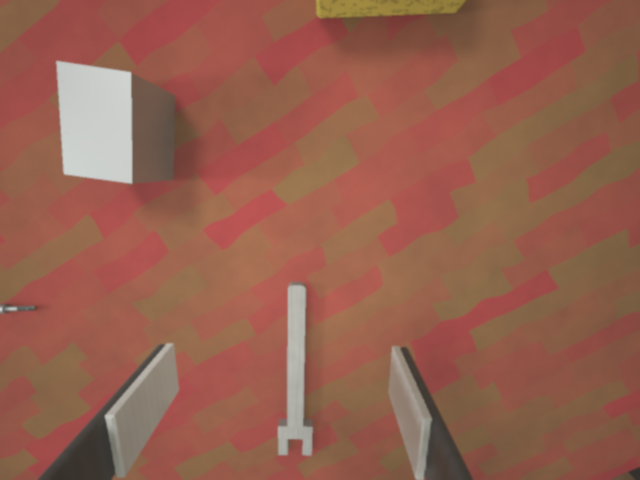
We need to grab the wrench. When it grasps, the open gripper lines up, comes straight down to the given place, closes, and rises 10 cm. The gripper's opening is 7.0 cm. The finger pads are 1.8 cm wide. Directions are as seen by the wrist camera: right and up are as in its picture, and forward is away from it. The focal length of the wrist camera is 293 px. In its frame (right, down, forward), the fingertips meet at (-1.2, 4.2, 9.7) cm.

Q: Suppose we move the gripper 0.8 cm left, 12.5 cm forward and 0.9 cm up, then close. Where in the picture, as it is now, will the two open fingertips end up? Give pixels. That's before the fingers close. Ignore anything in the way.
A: (247, 282) and (340, 284)

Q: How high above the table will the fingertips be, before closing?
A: 0.4 cm

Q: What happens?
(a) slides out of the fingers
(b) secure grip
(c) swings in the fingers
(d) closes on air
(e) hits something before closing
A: b

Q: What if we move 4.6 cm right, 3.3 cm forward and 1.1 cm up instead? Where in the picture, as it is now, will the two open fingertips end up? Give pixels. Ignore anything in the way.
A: (317, 308) and (475, 310)

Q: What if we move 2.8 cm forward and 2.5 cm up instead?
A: (209, 278) and (374, 280)

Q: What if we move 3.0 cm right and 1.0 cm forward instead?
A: (273, 354) and (464, 357)

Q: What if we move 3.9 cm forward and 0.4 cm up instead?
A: (218, 321) and (370, 323)
